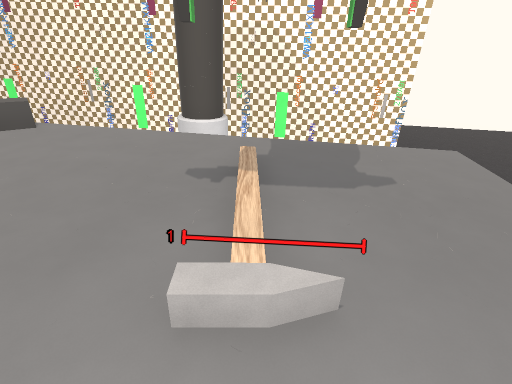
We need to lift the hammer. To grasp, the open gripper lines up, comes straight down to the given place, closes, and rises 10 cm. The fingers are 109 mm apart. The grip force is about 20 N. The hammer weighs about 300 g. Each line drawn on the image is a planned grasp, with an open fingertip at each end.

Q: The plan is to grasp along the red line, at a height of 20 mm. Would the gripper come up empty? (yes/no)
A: yes
